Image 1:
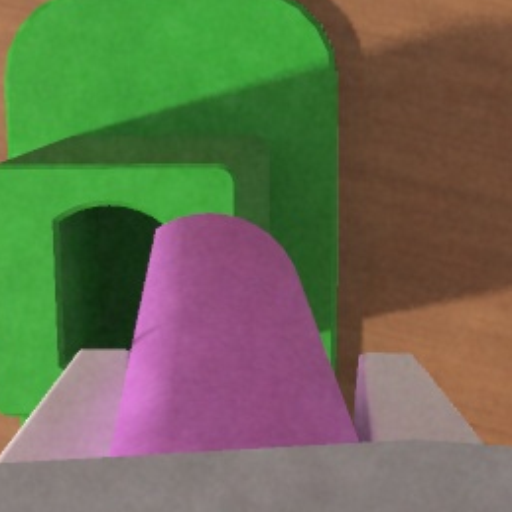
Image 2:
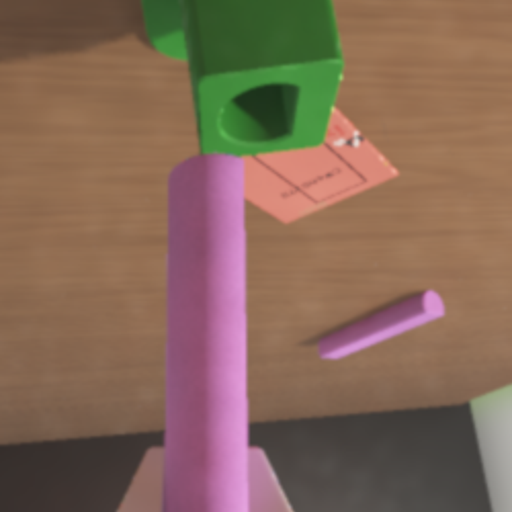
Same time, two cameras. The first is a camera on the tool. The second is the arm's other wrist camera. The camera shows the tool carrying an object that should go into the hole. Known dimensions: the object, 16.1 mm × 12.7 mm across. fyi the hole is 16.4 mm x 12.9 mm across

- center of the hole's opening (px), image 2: (266, 117)
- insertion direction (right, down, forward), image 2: [-0.12, -0.97, 0.19]
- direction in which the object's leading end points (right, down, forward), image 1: [-0.01, -0.26, 0.97]
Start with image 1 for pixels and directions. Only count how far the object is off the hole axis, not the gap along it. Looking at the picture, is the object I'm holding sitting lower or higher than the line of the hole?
higher
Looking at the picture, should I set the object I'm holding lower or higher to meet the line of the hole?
lower
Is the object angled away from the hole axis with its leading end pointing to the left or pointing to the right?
left
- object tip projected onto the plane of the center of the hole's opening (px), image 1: (221, 286)
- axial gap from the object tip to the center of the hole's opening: 9.7 mm
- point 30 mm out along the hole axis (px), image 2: (291, 276)
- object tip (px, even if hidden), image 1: (209, 305)
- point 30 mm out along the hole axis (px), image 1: (39, 362)
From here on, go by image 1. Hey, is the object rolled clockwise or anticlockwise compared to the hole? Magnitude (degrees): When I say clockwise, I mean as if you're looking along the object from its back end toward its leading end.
2° clockwise
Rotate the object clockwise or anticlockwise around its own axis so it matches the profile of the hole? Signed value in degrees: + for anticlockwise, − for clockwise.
+2
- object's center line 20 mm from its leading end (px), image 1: (210, 353)
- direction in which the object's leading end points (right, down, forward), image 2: [0.00, -0.98, 0.19]
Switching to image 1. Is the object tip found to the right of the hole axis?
yes
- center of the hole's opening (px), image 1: (110, 294)
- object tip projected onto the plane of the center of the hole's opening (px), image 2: (207, 127)
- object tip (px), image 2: (214, 177)
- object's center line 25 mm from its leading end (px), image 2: (215, 314)
